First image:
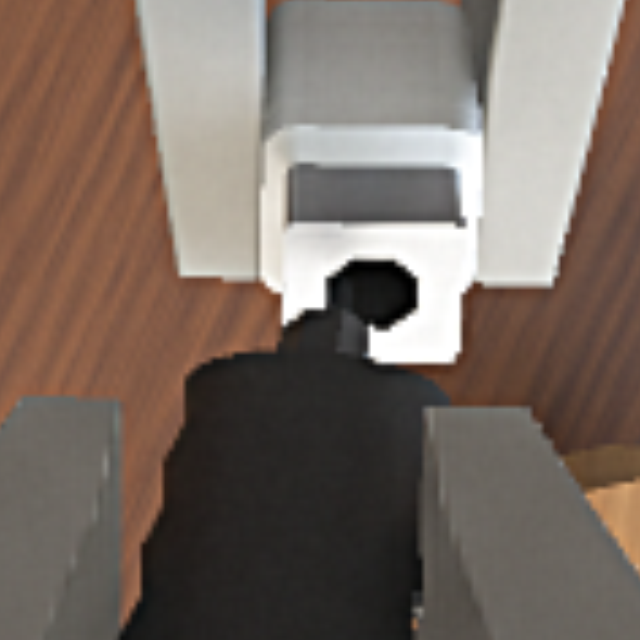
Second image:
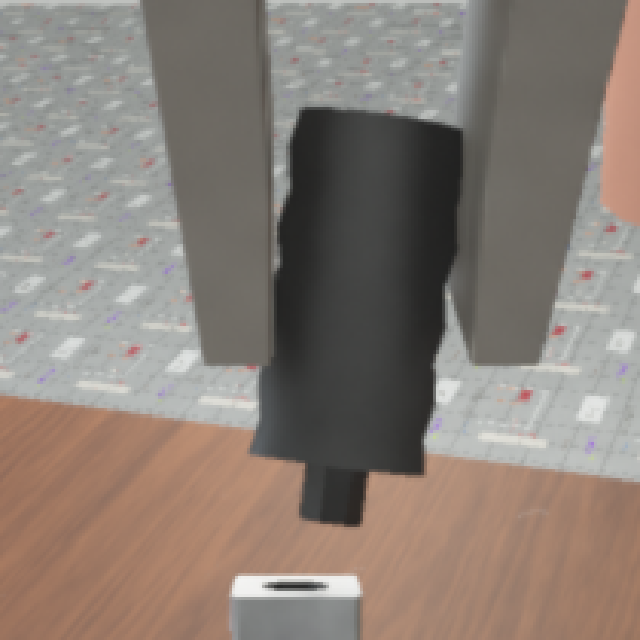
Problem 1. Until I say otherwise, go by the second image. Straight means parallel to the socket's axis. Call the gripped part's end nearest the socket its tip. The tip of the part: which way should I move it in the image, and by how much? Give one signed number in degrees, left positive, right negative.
-7.7°
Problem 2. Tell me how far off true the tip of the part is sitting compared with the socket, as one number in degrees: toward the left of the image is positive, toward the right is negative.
7.7°
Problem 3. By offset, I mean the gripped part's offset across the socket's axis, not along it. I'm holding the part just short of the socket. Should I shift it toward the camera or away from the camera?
I should shift it away from the camera.
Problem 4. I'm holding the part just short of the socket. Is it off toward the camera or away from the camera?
It's off toward the camera.
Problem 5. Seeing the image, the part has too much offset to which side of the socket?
The right
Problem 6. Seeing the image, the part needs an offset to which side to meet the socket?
The left
